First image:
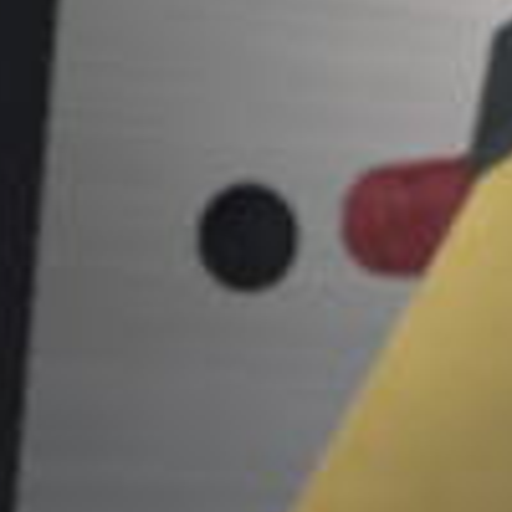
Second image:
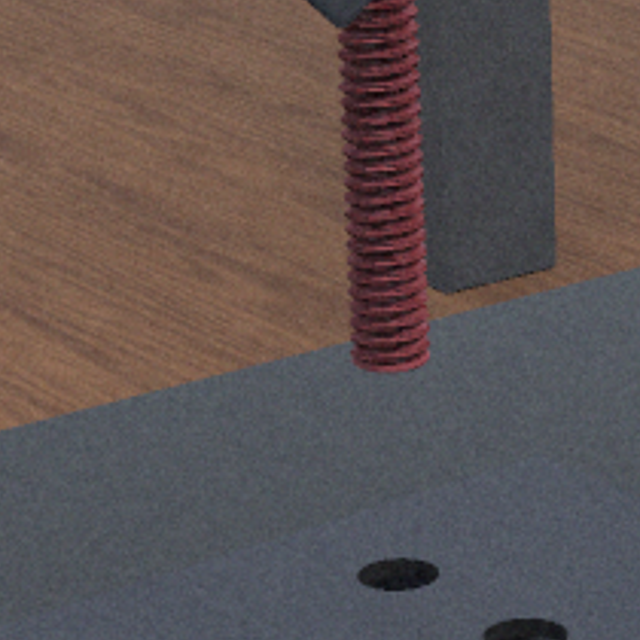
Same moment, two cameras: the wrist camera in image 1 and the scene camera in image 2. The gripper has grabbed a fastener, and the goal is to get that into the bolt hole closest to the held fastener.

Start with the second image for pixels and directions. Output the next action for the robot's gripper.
It's lined up and straight, so push it straight in.
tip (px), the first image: (388, 221)
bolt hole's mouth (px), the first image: (248, 237)
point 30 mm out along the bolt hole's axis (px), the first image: (440, 219)
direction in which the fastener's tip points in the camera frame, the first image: [-0.58, 0.14, 0.80]
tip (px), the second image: (390, 360)
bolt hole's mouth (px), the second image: (398, 574)
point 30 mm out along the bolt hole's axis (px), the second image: (386, 290)
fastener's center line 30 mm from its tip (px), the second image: (378, 63)
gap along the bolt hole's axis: 22.7 mm
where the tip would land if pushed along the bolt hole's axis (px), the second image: (399, 573)
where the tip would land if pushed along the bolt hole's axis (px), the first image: (248, 235)
